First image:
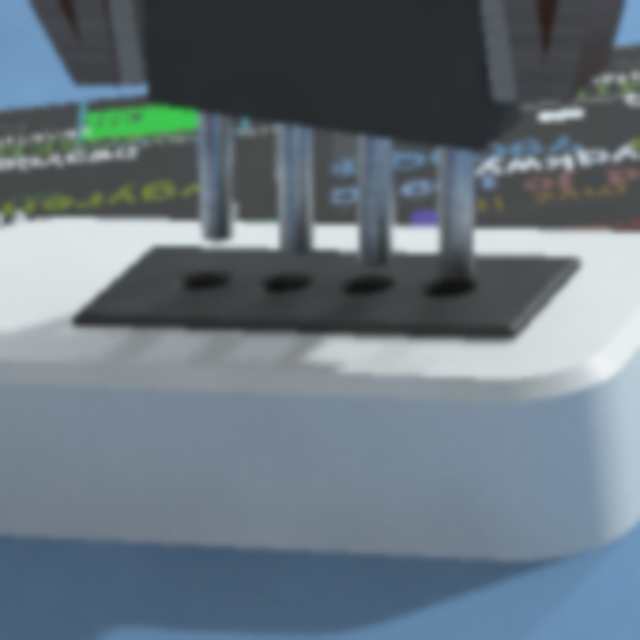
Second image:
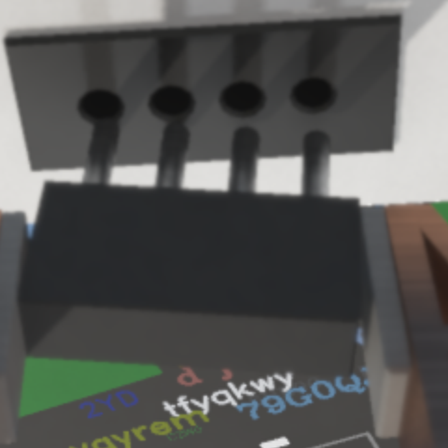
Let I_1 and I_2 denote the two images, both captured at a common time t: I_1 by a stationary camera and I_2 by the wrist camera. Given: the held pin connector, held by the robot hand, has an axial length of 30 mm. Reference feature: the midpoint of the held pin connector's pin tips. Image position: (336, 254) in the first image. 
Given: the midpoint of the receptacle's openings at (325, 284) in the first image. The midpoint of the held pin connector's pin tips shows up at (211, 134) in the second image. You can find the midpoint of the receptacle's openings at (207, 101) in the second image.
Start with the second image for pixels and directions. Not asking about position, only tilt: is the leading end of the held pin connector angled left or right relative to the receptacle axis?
right
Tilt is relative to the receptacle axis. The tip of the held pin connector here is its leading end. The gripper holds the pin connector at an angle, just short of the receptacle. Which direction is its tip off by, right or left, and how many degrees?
Right, 5.7 degrees
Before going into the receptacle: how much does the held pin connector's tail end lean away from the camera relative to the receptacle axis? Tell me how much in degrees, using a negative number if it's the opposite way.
0.6
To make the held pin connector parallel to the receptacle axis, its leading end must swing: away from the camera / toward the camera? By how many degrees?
0.6 degrees away
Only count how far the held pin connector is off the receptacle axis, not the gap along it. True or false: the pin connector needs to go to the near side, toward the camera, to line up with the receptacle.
True
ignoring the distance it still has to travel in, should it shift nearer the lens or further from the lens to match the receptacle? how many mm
nearer the lens, 3.7 mm
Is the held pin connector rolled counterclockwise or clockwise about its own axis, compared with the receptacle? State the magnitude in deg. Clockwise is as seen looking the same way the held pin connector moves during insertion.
3.2 degrees clockwise
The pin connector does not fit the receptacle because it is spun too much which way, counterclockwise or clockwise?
clockwise
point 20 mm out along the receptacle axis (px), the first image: (300, 70)
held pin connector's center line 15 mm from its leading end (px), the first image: (333, 95)
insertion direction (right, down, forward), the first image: [0.09, 0.86, 0.50]
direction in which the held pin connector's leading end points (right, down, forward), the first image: [0.00, 0.85, 0.52]
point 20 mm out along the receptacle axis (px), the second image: (210, 226)
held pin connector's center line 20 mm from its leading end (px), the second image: (196, 263)
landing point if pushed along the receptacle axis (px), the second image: (210, 126)
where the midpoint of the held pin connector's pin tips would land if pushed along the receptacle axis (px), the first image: (337, 270)
